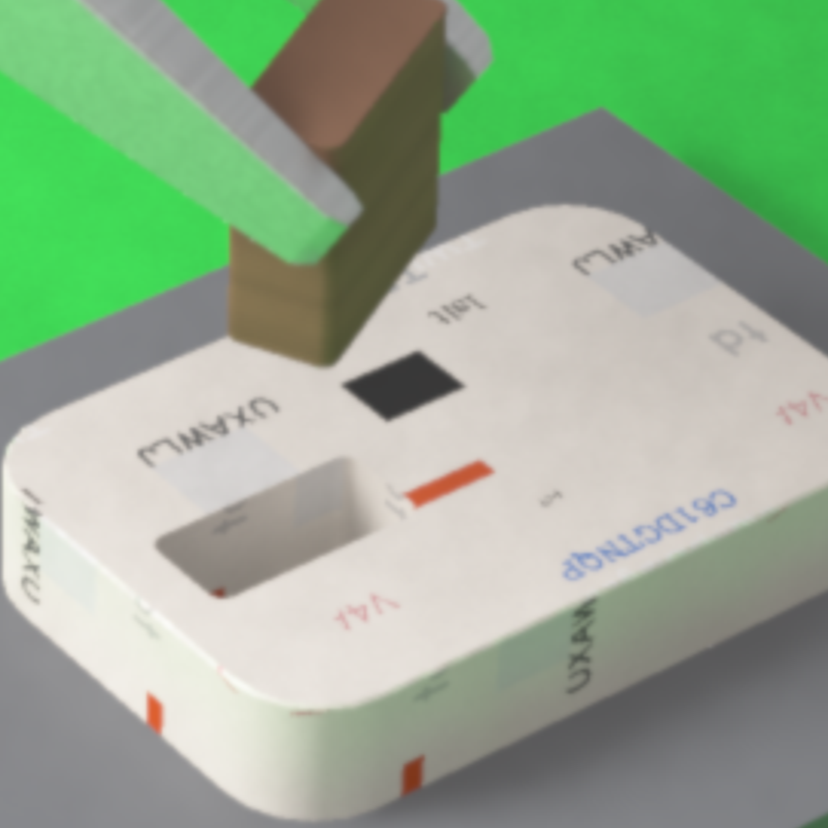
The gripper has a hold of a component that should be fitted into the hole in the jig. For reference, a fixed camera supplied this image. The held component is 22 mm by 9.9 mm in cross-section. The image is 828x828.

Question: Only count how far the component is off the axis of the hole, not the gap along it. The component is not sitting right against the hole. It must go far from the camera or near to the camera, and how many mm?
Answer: Far from the camera, by 11.6 mm.
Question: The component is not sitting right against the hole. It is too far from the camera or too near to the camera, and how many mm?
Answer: Too near to the camera, by 11.6 mm.
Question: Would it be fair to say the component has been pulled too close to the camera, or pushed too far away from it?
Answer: pulled
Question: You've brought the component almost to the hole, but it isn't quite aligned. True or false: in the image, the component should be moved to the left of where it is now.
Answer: True
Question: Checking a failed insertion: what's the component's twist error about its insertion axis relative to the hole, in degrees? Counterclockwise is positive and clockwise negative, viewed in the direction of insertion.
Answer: 27°
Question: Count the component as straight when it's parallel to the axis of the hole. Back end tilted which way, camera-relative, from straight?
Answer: Toward the camera.
